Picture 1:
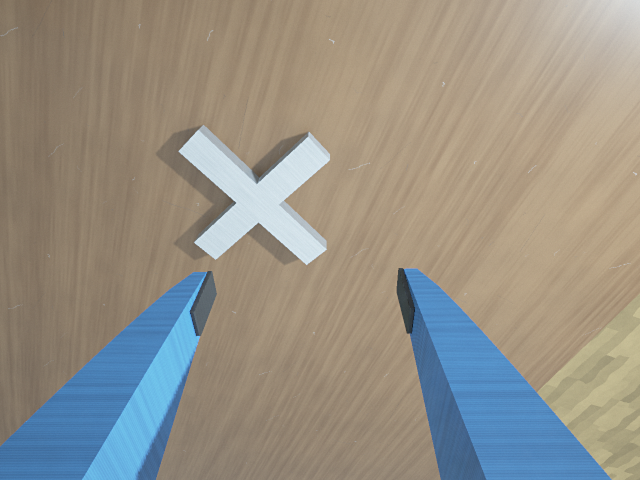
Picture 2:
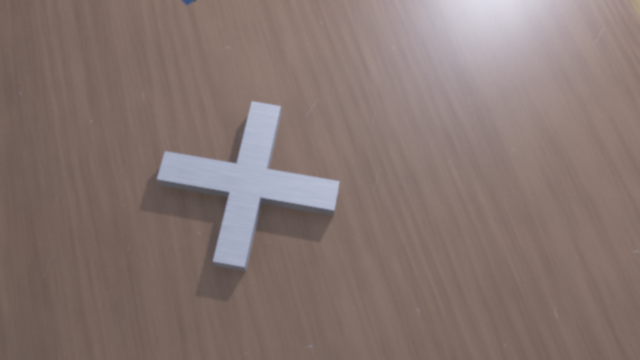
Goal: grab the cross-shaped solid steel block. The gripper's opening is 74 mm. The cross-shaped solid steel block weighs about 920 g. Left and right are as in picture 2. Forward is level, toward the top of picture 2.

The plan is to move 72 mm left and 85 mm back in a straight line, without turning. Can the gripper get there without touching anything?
Yes.
